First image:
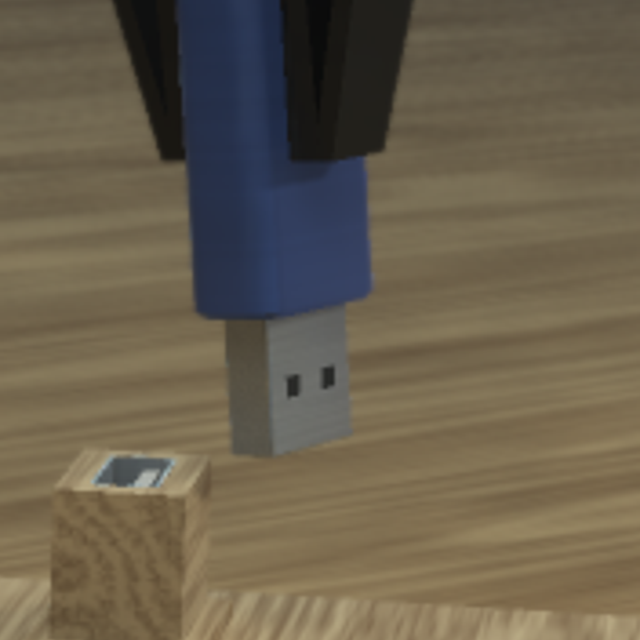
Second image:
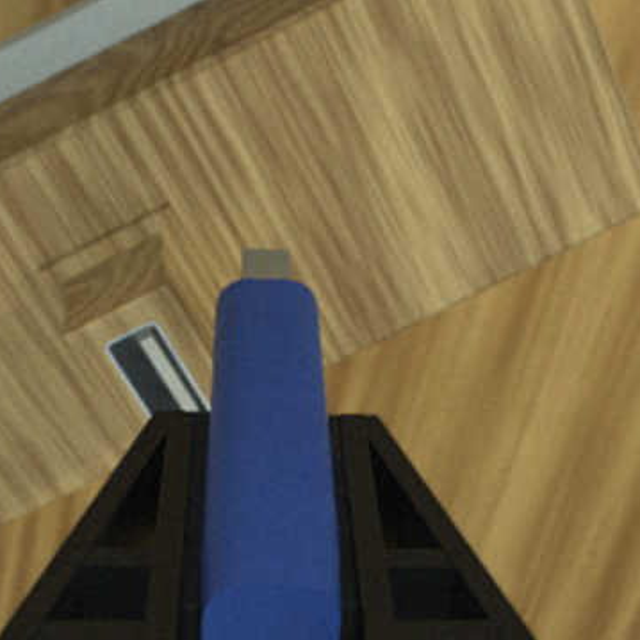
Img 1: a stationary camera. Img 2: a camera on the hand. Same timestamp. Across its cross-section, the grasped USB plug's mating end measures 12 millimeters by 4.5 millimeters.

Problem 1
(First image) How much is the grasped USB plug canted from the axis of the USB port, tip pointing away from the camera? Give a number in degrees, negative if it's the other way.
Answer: -2
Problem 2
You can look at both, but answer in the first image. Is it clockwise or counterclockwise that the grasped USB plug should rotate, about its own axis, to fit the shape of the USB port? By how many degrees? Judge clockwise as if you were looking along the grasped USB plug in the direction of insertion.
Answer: 28 degrees counterclockwise
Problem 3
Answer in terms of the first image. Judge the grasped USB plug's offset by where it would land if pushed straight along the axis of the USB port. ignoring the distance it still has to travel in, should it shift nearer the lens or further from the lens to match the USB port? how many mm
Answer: nearer the lens, 2.4 mm
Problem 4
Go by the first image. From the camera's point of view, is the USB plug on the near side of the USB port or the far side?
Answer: The far side.
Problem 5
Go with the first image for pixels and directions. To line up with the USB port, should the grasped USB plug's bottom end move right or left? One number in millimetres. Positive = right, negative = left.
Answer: -13.3
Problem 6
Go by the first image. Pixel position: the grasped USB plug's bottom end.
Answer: (292, 446)
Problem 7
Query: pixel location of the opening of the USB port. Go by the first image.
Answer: (134, 471)
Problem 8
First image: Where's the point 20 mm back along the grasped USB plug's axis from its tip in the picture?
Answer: (279, 213)
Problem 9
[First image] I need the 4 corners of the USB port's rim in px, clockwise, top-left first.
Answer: (114, 456), (173, 460), (154, 487), (93, 484)
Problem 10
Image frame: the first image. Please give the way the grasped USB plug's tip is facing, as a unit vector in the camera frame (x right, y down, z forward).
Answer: [0.07, 0.99, 0.13]
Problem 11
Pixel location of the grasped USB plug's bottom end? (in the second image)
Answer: (264, 305)
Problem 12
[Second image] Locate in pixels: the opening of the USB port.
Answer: (161, 384)
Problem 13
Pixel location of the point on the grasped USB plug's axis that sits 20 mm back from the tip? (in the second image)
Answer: (265, 415)
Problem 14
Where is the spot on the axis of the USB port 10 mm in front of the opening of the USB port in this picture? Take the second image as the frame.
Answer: (165, 437)
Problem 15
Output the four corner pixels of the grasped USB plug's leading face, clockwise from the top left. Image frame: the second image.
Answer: (241, 247), (290, 248), (285, 361), (239, 360)
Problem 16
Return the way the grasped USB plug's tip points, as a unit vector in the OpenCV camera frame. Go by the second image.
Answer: [-0.08, -0.47, 0.88]
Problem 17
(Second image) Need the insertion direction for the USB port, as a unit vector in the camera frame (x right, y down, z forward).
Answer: [-0.18, -0.46, 0.87]
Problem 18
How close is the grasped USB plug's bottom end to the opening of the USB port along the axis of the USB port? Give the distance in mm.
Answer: 2.2 mm
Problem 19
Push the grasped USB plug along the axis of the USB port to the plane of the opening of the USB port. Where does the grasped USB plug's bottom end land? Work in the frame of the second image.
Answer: (261, 295)
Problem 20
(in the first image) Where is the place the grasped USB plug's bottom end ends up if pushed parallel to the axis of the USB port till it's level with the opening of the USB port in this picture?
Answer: (291, 472)
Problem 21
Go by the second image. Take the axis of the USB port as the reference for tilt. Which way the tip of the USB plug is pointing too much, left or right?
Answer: It points too much to the right.
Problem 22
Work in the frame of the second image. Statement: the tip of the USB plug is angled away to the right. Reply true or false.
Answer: true
